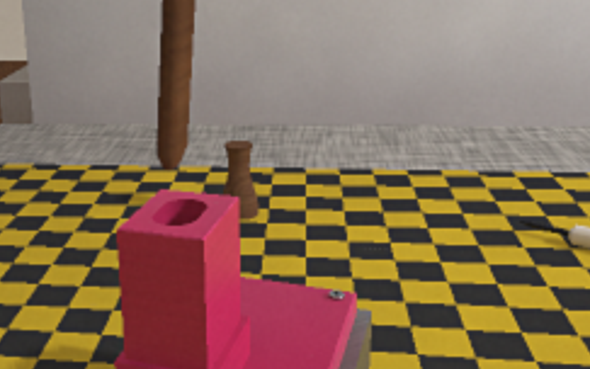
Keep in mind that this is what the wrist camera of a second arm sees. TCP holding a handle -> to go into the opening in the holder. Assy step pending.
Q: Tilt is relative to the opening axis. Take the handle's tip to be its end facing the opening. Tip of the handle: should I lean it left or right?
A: Right.
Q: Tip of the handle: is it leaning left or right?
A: Left.
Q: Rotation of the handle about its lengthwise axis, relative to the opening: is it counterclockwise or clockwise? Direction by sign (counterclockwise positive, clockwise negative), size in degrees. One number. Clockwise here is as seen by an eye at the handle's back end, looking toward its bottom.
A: 0
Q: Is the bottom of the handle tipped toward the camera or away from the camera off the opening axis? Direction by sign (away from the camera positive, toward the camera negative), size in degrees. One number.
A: 6
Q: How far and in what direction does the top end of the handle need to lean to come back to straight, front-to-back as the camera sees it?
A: 6° away from the camera
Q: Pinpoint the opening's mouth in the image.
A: [180, 211]
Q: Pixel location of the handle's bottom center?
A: [171, 164]
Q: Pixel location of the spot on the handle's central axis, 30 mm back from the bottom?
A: [176, 46]
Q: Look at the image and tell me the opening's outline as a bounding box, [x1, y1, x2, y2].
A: [152, 198, 207, 225]
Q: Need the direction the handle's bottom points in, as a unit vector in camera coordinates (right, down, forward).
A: [-0.02, 0.92, 0.40]
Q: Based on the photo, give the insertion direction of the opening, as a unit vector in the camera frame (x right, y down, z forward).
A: [0.06, 0.95, 0.30]
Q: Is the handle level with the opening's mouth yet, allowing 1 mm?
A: no
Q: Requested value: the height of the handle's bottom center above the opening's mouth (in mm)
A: 12.3 mm
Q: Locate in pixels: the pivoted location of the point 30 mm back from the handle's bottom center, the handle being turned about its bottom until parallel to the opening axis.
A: [166, 43]
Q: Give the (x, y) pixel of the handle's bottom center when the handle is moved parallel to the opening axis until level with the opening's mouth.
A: [173, 210]
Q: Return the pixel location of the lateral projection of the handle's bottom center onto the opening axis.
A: [178, 165]
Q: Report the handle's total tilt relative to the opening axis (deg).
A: 7°
